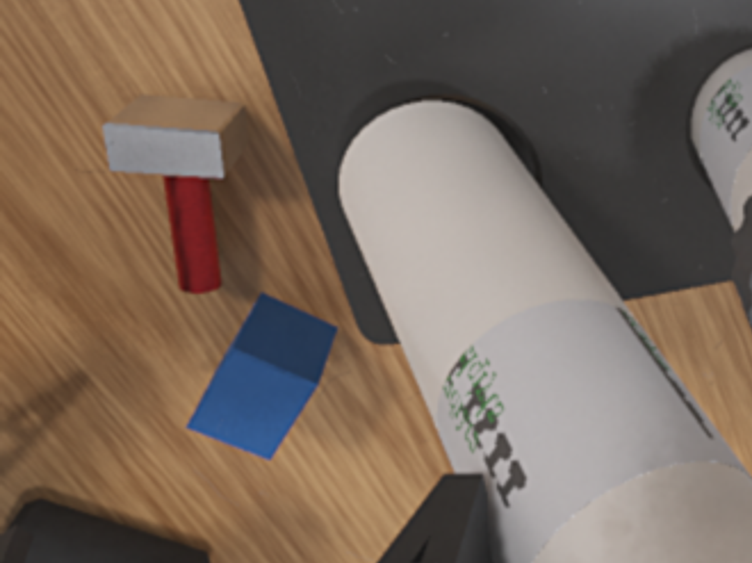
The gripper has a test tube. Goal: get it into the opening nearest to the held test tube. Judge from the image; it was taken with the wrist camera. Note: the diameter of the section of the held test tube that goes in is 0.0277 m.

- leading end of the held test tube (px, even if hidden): (427, 178)
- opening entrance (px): (452, 181)
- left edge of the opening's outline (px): (366, 161)
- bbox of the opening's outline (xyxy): [365, 101, 535, 255]
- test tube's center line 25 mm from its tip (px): (473, 257)
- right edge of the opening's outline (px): (533, 200)
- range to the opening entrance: 17.4 cm
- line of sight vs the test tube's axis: 31.2°
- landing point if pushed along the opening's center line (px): (432, 157)

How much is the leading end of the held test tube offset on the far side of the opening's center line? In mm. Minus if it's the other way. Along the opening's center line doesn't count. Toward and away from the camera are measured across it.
-4

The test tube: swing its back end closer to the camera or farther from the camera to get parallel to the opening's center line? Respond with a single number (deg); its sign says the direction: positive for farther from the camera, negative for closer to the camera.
-3.0

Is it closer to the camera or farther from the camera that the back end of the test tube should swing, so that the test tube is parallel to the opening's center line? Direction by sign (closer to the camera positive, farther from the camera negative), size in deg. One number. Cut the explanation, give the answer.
3.0

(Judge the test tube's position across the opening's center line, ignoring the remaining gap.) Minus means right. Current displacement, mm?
4 mm

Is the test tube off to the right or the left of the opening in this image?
The left

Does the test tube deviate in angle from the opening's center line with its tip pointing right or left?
left

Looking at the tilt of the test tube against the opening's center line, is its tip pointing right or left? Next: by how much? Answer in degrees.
20.4° left
